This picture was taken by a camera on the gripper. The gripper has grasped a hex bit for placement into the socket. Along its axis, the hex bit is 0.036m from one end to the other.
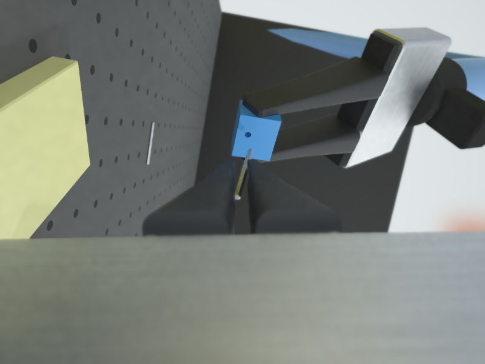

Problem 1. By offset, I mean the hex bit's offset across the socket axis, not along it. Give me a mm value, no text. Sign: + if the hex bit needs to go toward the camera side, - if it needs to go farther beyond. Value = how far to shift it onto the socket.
2.6
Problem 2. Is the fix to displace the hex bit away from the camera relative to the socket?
No
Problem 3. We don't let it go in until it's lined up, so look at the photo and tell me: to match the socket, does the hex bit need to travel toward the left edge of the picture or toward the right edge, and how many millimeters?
Toward the left edge, 1.0 mm
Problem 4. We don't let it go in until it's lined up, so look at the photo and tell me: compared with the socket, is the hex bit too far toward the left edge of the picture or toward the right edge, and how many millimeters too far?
Toward the right edge, 1.0 mm
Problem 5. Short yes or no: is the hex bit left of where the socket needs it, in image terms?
No
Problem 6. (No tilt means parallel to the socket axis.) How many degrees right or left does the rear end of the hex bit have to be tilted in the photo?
11° right.
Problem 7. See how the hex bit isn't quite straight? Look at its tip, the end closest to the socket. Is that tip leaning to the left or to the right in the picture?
Right
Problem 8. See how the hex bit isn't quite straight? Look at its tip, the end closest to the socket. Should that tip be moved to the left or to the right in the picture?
Left
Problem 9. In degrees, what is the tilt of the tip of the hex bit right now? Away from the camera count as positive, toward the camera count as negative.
+3°
